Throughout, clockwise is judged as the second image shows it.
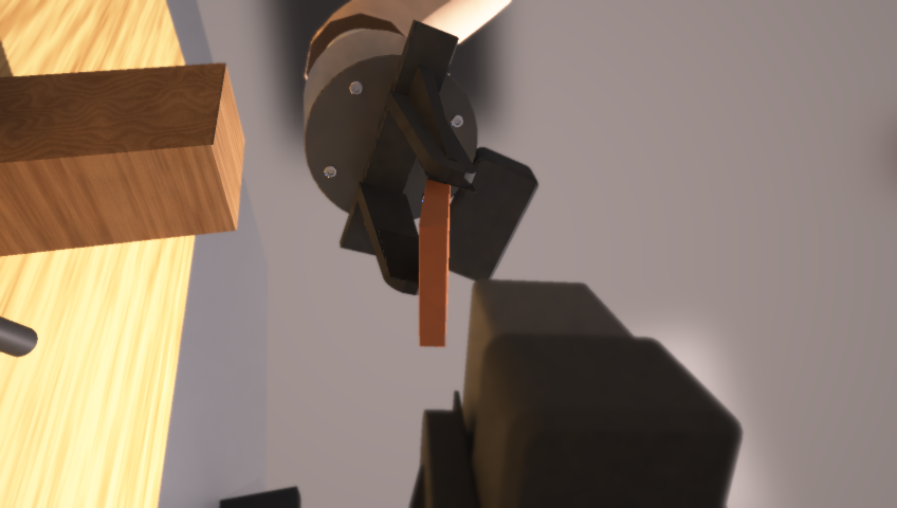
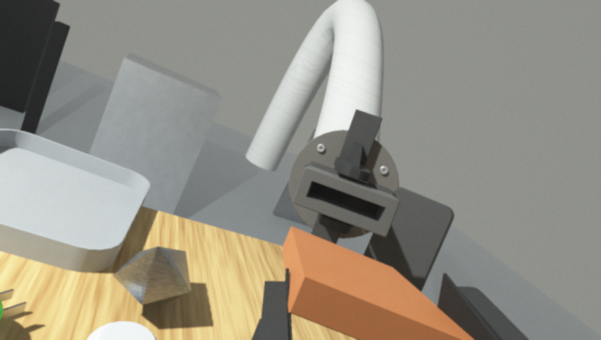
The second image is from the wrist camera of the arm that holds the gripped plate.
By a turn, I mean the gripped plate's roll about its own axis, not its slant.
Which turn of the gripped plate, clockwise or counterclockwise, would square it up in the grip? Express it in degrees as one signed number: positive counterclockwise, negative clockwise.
20
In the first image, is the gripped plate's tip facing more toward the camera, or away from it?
Toward
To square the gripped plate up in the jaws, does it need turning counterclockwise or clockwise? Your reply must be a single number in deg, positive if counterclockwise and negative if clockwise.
20
